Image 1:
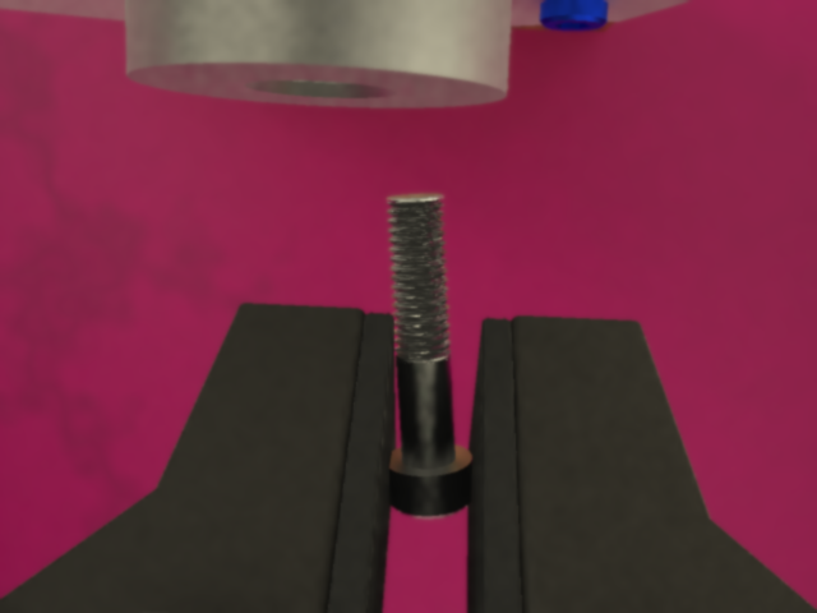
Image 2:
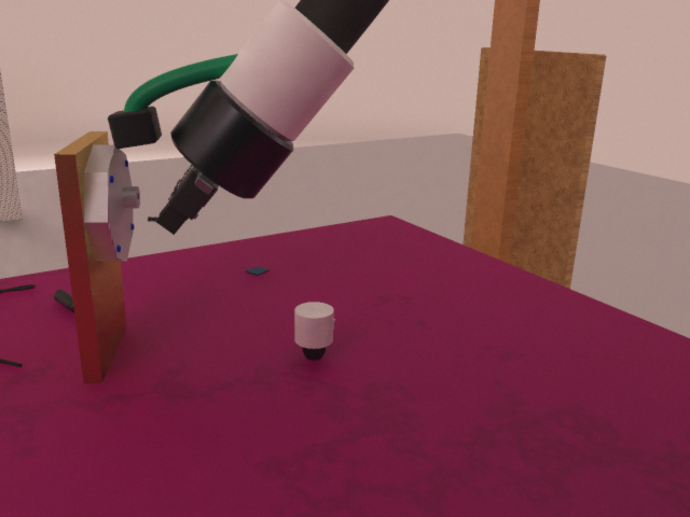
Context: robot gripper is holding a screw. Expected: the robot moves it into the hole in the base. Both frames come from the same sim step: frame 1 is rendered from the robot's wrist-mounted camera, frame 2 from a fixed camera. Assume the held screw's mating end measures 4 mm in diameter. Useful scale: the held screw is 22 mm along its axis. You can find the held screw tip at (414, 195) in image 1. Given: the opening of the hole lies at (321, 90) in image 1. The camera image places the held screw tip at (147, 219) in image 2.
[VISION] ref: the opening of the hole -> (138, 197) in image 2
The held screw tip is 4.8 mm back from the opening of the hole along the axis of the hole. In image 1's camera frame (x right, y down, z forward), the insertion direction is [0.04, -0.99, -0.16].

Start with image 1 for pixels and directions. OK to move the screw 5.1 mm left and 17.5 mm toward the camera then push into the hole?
No. Tilt the screw's tail end 5.5 degrees left and 2.9 degrees toward the camera, pivoting on its tip. Then make that move, and slide it straight in.
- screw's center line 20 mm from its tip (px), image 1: (429, 475)
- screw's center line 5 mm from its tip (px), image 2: (154, 219)
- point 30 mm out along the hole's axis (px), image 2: (179, 197)
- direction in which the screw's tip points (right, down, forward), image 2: [-0.97, -0.01, -0.22]
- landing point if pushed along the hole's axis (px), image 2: (140, 219)
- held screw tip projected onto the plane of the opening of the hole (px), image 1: (417, 122)
